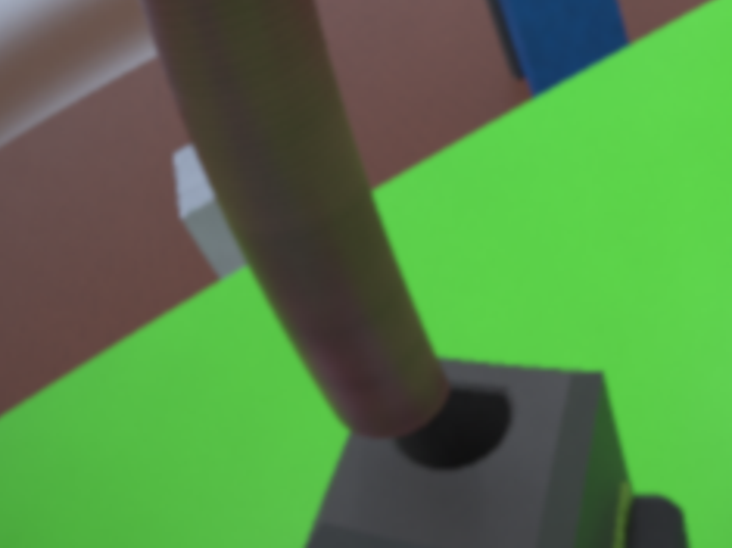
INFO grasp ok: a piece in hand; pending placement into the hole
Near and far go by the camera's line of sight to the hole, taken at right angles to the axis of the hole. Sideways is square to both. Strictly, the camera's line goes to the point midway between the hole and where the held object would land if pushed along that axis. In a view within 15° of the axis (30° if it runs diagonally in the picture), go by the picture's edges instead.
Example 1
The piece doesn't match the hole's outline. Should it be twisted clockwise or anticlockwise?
anticlockwise
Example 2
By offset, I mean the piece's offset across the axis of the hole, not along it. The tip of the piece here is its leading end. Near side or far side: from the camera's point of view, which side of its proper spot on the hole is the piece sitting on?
Near side
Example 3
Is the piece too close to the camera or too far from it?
Too close
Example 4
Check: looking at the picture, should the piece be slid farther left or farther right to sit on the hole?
Farther right
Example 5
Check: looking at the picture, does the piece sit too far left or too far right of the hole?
Too far left
